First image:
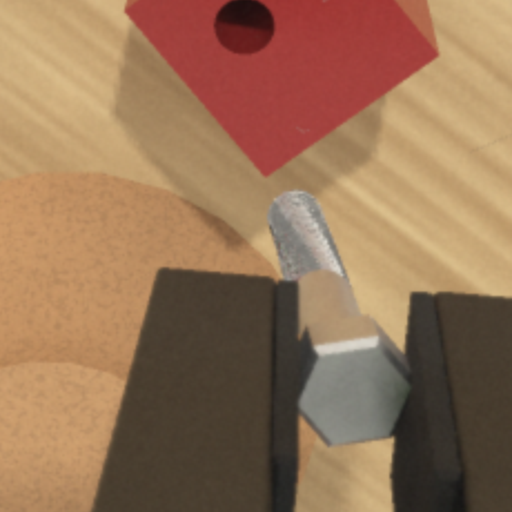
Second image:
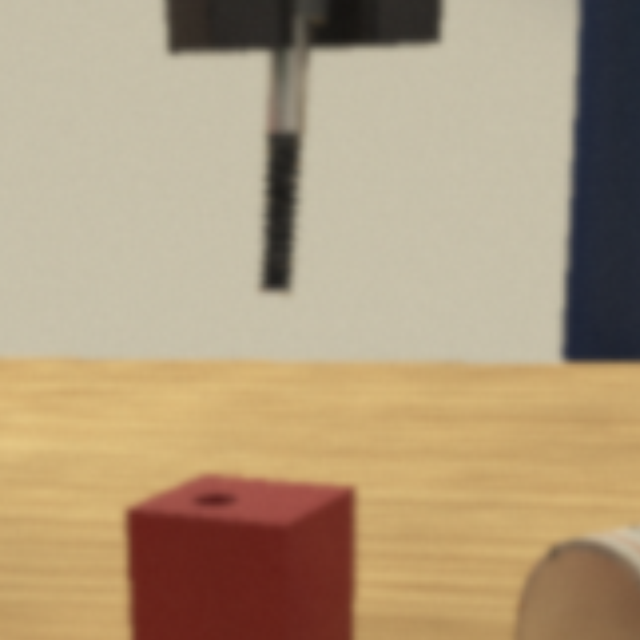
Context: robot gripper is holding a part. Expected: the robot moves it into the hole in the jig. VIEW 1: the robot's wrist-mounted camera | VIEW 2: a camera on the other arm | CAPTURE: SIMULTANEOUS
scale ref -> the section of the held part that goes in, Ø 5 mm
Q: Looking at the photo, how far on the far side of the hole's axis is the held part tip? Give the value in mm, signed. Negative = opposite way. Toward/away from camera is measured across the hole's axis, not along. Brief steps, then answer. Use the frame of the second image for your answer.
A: The second image: leading end at (275, 293), hole at (215, 499)
The first image: leading end at (294, 215), hole at (244, 26)
Let g be the gap along the axis, d the offset away from the second image's camera, and s the offset to the right in the second image
s ≈ 8.2 mm
In the second image it looks 25.2 mm out along the axis: 0.97 g + 0.23 d = 25.2
In the first image it looks 16.3 mm out along the axis: 0.32 g - 0.89 d + 0.33 s = 16.3
Solving: g = 27.3 mm, d = -5.5 mm
Answer: -5.5
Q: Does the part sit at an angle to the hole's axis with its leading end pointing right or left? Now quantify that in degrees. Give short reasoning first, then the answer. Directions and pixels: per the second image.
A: Leading end at (275, 293)
20 mm back along its center line: (285, 121)
If it were straight, that would be at (274, 120)
The difference has a component of 11.8 px right
At about 8.37 px/mm, that's 11.8 / 8.37 = 1.4 mm
Its tail end leans asin(1.4 / 20) = 4° that way, so its leading end points left
Answer: Left, 4°
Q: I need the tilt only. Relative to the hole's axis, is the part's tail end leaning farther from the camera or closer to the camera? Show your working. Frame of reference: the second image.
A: If it were straight, the part would be seen about 83° from end-on
It's seen about 90° from end-on
Its tail end leans 90 - 83 = 7° farther from the camera, so its leading end points closer to the camera
Answer: Farther
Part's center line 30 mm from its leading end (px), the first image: (342, 360)
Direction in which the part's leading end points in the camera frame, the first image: [0.01, -0.26, 0.97]
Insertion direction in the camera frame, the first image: [0.12, -0.33, 0.93]
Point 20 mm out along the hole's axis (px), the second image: (211, 347)
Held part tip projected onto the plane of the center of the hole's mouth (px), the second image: (277, 508)
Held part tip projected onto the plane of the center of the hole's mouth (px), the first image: (294, 103)
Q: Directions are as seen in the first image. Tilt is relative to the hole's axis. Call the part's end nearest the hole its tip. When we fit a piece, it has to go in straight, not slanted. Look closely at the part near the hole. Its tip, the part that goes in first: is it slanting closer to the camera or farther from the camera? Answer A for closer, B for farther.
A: B
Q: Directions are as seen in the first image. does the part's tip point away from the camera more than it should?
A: yes
